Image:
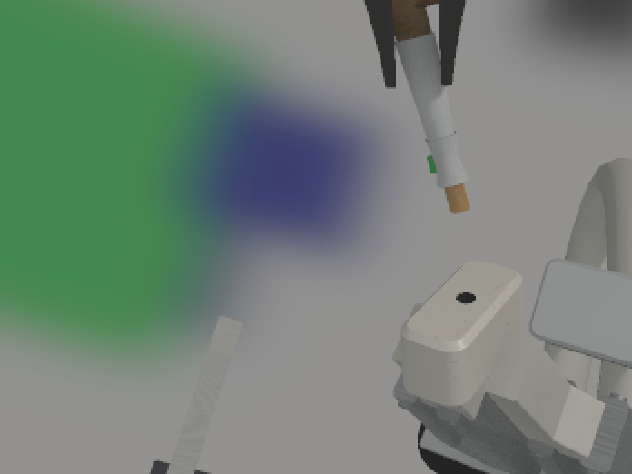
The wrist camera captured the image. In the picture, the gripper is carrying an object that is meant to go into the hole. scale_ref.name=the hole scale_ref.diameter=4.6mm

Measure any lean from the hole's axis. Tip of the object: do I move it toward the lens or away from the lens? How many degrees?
Away from the lens, 11°

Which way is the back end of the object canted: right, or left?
It's canted left.

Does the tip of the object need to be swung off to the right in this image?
No.

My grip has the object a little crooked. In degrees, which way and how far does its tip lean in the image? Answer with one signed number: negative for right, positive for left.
-13°

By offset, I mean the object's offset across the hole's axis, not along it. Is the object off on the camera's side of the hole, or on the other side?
the other side

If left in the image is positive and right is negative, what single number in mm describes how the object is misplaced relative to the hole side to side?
+1.0 mm

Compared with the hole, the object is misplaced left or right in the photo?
Left

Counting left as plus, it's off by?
1.0 mm
